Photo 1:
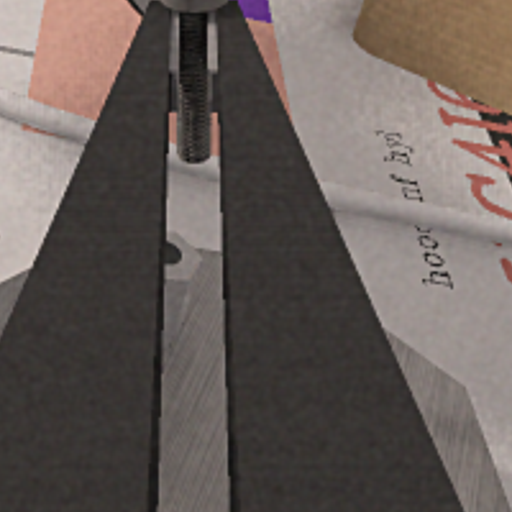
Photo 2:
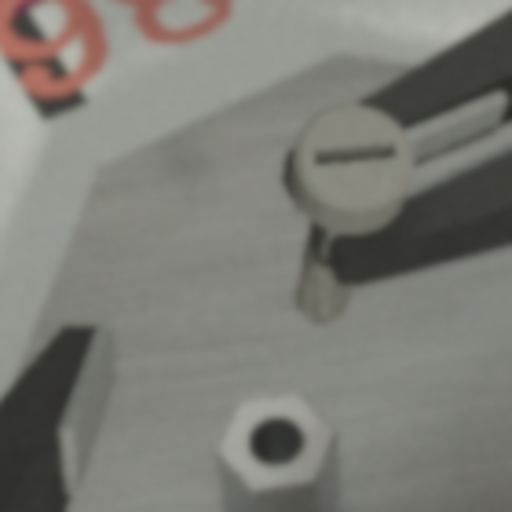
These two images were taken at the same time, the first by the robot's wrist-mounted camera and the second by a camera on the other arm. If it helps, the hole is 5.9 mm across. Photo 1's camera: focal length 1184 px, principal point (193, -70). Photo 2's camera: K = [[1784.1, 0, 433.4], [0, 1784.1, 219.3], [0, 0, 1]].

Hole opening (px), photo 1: (163, 252)
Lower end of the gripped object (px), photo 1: (194, 154)
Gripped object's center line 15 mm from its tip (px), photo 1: (194, 62)
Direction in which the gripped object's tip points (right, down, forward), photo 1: [0.00, 0.91, 0.40]
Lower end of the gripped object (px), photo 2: (321, 301)
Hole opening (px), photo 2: (276, 441)
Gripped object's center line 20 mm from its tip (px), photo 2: (342, 209)
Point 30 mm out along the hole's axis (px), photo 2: (258, 272)
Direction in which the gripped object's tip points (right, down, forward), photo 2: [-0.14, 0.43, 0.89]
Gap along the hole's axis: 22 mm
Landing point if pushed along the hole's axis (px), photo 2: (328, 421)
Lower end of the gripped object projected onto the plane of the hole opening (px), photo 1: (159, 276)

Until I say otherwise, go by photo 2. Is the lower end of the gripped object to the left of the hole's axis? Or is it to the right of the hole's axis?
Right

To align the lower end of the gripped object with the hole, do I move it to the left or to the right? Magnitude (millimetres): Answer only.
5 mm left

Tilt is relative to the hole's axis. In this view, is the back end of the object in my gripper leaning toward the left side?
No

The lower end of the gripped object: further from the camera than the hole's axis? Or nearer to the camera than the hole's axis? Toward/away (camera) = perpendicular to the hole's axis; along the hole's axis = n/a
Further

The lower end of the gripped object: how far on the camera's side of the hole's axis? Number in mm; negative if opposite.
-2

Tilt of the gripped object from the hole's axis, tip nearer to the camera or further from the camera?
Further

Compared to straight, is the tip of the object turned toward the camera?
No

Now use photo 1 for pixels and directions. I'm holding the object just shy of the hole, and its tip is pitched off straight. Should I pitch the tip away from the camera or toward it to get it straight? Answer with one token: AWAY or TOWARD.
TOWARD

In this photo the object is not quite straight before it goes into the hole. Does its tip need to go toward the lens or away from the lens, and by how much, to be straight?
Toward the lens, 3°
